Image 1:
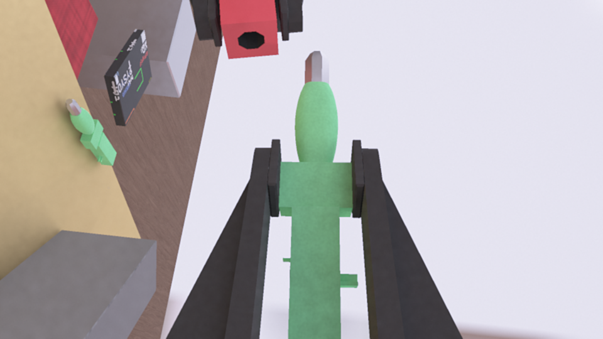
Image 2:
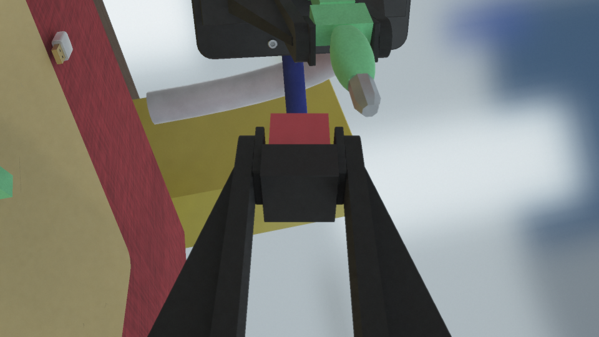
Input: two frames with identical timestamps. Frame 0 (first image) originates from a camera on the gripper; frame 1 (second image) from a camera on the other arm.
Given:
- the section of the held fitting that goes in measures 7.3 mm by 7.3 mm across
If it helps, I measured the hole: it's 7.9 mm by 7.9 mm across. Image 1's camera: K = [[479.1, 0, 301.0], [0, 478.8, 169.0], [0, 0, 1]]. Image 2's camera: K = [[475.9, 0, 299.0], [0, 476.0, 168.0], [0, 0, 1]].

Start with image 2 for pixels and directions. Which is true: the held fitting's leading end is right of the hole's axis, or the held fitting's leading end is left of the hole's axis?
Right
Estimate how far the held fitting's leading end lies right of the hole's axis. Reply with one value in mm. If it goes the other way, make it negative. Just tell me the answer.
20.2
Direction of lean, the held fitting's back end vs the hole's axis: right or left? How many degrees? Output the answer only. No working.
7 deg left
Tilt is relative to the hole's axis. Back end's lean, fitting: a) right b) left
b
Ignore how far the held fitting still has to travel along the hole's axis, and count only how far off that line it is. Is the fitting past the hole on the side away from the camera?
No
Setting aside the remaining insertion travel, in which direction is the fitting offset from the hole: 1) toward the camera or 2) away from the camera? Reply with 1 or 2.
1
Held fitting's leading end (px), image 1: (317, 55)
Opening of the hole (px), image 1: (251, 40)
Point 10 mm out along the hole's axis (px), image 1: (253, 68)
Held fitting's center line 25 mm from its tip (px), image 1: (316, 126)
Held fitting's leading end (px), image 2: (370, 110)
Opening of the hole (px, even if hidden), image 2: (299, 134)
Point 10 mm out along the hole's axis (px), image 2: (299, 110)
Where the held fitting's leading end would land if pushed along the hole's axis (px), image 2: (370, 116)
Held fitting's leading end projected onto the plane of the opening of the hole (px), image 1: (316, 49)
